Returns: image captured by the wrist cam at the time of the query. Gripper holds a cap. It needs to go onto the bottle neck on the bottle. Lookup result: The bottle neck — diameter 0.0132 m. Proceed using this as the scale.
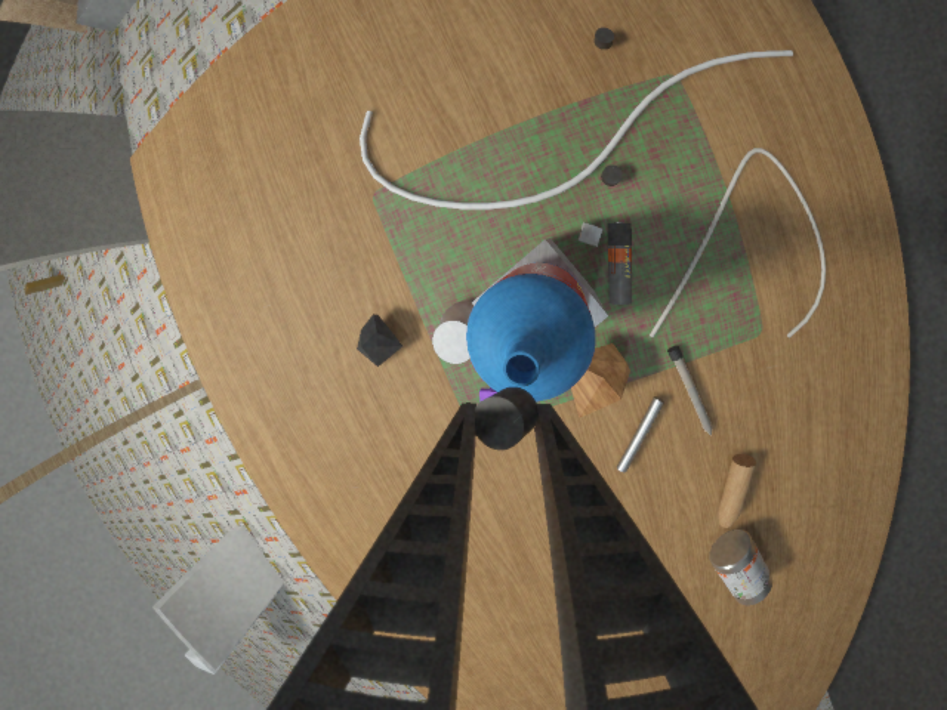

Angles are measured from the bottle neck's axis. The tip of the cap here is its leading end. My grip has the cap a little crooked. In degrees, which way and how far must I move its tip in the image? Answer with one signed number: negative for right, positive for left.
16°
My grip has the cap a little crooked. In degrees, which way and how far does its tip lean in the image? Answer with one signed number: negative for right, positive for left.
-16°
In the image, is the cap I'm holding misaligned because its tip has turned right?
Yes
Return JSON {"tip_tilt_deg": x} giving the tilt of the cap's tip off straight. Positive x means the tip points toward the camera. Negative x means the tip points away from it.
{"tip_tilt_deg": -5}
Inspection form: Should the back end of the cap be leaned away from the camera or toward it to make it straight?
The back end should be leaned 5° away from the camera.
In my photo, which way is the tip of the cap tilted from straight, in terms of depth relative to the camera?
Away from the camera
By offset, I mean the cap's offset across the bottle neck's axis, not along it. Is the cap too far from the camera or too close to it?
Too far from the camera, by 11 mm.
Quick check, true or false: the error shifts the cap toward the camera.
False
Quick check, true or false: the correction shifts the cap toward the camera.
True
